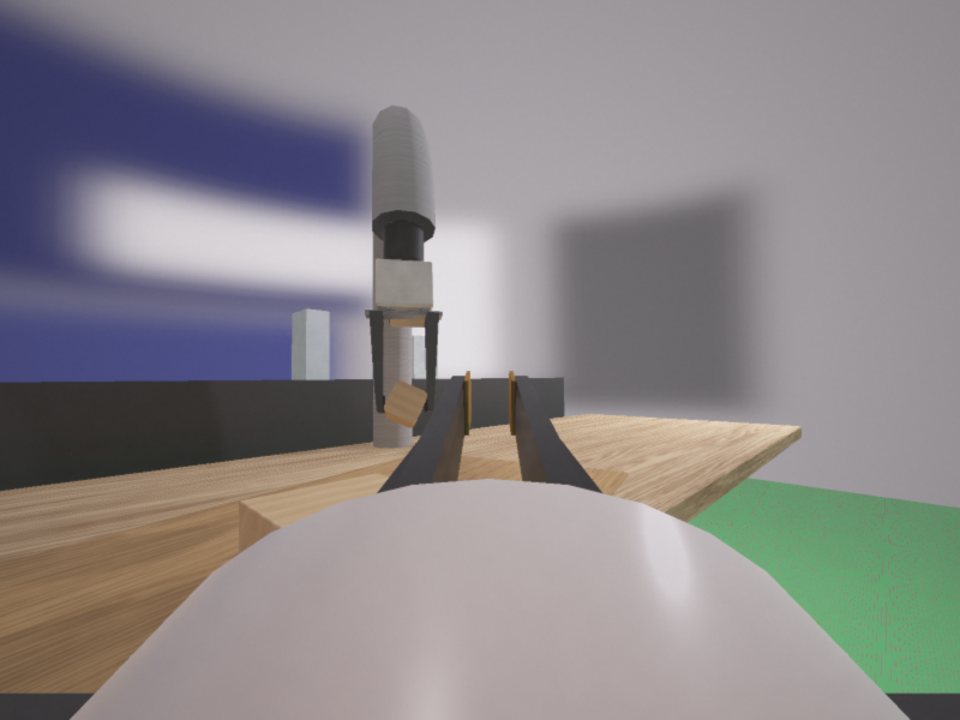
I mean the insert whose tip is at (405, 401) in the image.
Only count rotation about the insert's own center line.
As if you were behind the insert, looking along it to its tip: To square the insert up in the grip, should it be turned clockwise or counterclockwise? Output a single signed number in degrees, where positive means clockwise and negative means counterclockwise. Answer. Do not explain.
26

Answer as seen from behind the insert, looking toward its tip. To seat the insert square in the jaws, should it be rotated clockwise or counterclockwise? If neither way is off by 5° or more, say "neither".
clockwise
